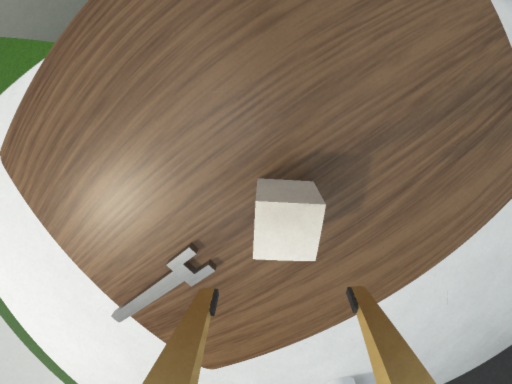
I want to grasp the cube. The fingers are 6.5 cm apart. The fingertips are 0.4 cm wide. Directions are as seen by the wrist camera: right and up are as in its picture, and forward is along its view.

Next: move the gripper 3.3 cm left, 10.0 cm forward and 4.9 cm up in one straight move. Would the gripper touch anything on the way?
Yes.

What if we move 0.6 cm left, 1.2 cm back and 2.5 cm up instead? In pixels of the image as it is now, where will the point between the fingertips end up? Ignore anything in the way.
[274, 250]

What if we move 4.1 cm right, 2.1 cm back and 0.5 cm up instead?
[380, 293]
